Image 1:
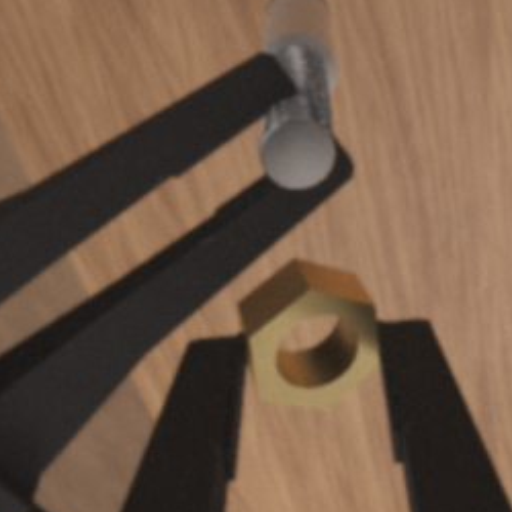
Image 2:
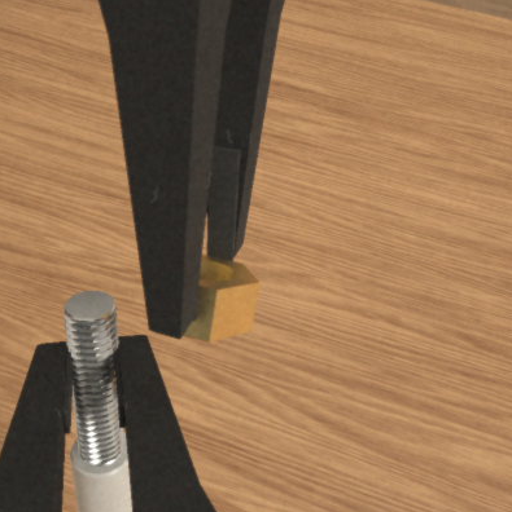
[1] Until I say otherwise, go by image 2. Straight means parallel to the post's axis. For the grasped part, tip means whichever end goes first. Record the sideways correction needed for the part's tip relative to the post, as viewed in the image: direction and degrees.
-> Right, 8°

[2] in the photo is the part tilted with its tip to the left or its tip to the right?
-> left

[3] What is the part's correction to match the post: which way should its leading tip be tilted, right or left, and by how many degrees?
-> Right, 8 degrees

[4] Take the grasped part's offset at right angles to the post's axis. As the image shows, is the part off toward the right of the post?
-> Yes

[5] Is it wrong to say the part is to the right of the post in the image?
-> No

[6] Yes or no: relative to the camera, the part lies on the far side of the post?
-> No

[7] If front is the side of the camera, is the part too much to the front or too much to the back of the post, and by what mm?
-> Too much to the front, 13.2 mm.

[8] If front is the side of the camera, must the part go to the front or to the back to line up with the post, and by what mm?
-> To the back, 13.2 mm.

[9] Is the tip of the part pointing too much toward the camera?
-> Yes

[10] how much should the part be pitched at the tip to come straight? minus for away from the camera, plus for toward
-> -12°

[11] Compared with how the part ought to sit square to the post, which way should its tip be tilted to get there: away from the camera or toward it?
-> Away from the camera
